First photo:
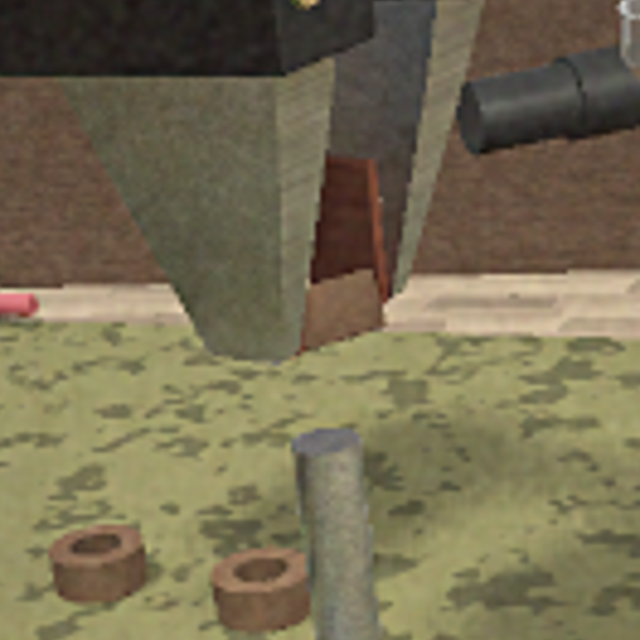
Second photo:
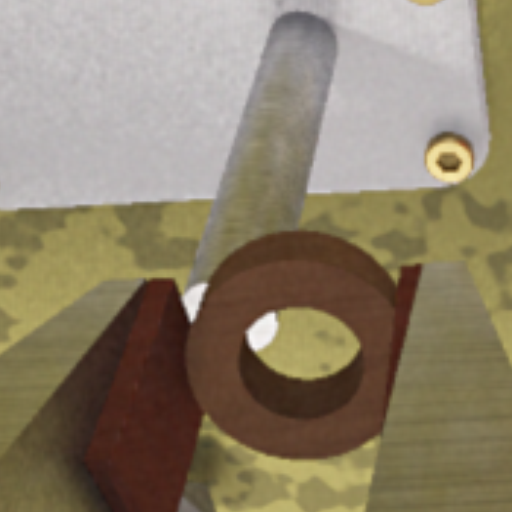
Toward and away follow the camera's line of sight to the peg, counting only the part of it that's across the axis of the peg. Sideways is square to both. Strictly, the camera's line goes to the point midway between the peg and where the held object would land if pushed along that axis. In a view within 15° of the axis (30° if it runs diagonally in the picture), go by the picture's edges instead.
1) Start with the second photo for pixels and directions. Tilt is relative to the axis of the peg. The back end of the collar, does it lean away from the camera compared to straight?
No
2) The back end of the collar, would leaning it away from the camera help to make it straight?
Yes
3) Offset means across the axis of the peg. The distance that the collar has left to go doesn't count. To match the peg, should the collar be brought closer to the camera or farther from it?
Farther
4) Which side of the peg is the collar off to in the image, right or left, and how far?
Right, 6.2 mm
